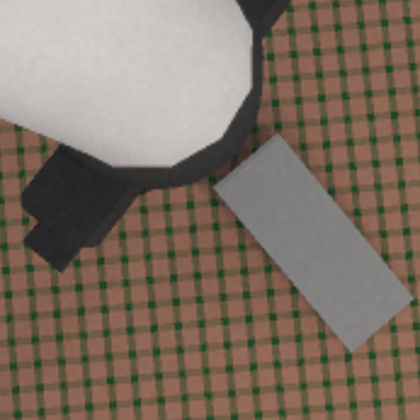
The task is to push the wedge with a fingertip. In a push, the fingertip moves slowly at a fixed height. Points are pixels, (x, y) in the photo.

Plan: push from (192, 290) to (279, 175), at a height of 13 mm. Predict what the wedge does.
It slides, and turns clockwise by about 35° (seen from above).
